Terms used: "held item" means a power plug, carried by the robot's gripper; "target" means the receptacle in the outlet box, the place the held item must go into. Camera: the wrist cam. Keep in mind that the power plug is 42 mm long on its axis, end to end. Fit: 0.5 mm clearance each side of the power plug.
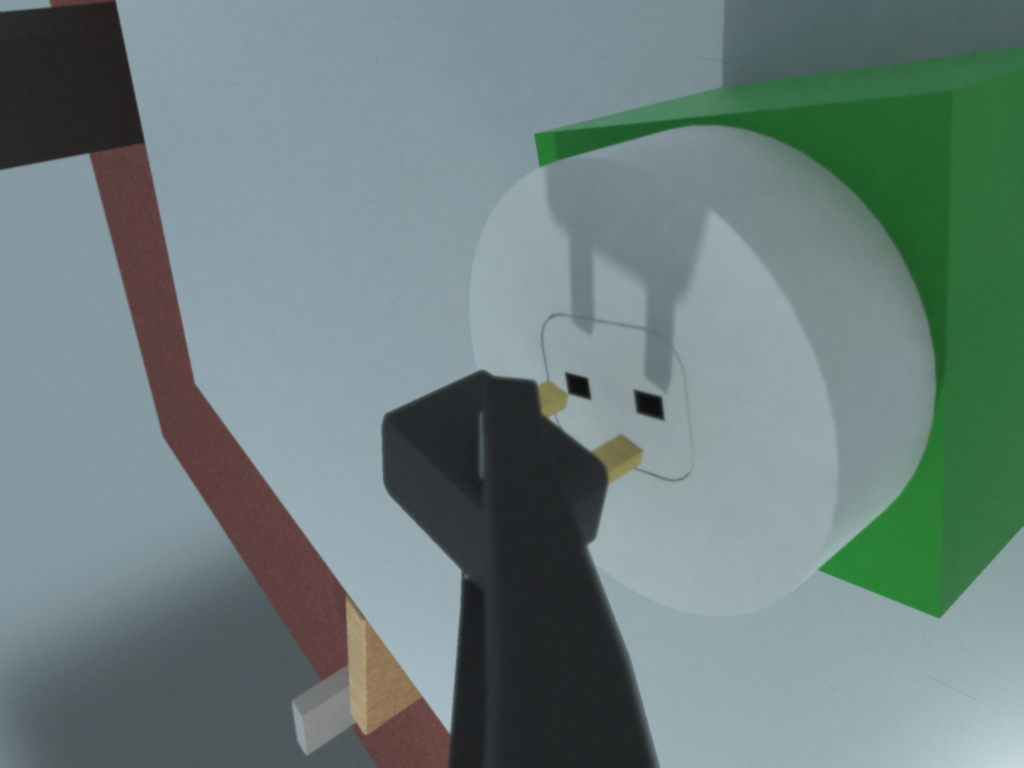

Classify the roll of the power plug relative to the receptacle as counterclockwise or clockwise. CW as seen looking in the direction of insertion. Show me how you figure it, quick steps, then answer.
Across its leading end, its midline runs from (549, 385) to (643, 456)
Matched to the receptacle, that would run from (549, 406) to (644, 433)
So it's rolled about 23° clockwise
Answer: Clockwise

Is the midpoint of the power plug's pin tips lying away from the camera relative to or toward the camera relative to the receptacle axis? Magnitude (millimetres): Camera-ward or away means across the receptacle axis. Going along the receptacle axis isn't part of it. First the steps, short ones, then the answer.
Leading end at (594, 419), receptacle at (611, 395)
Gap along the axis ≈ 7.9 mm
Pushed straight in, it lands at (619, 405)
Its miss has a component of 1.6 px toward the camera
Scale that way ≈ 2.82 px/mm
Offset = 1.6 / 2.82 = 0.6 mm
Answer: Toward, 0.6 mm

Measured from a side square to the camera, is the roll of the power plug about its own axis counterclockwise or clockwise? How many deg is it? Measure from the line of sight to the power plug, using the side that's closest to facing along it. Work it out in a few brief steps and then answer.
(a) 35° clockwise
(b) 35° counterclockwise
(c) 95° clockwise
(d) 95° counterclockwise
Across its leading end, its midline runs from (549, 385) to (643, 456)
Square to the camera, that would run from (561, 363) to (627, 476)
So it's rolled about 35° counterclockwise
Answer: b

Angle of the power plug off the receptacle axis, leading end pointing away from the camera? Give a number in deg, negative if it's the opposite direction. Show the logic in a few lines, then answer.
Leading end at (594, 419)
30 mm back along its center line: (488, 479)
If it were straight, that would be at (485, 478)
The difference has a component of 1.7 px toward the camera
At about 2.37 px/mm, that's 1.7 / 2.37 = 0.7 mm
Its tail end leans asin(0.7 / 30) = 1° that way, so its leading end points away from the camera
Answer: 1

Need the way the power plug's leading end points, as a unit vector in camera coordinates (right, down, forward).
[0.75, -0.36, 0.56]
